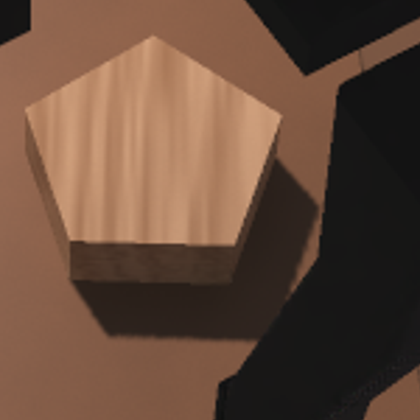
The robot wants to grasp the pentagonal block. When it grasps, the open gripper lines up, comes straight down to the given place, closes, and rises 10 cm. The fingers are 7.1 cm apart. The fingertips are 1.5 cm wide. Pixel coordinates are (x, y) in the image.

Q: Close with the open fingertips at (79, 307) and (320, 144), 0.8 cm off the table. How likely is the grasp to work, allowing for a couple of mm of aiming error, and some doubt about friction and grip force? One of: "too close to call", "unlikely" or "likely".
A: too close to call
